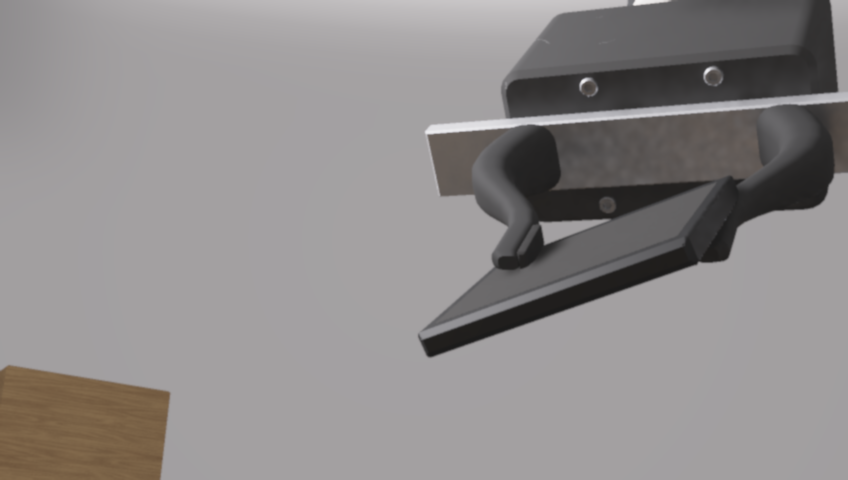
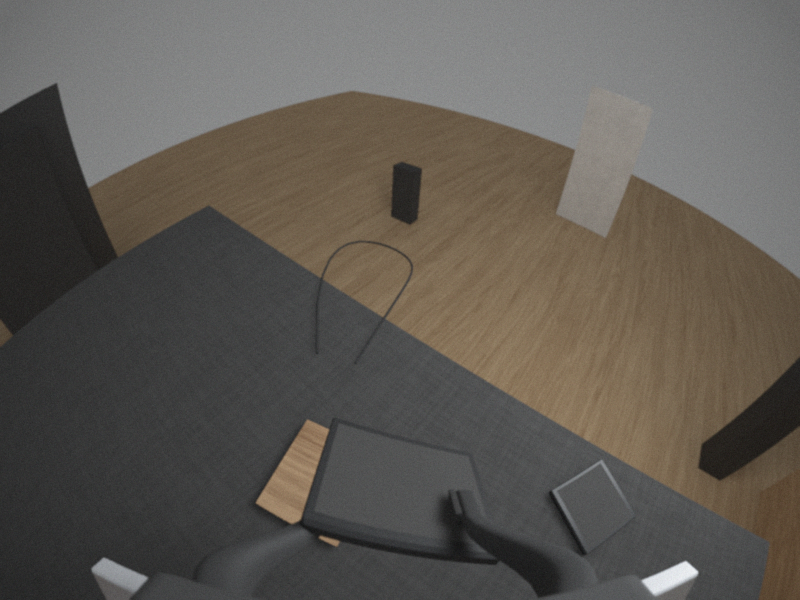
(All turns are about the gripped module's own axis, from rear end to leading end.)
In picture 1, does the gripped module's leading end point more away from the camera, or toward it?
Toward

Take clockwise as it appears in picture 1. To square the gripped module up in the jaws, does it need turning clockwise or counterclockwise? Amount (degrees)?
Clockwise, 17.6°

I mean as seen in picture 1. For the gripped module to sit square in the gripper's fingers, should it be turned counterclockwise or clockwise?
Clockwise

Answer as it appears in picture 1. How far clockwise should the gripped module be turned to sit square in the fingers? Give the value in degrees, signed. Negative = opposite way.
17.6

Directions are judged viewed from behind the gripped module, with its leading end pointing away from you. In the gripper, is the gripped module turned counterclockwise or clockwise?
Clockwise
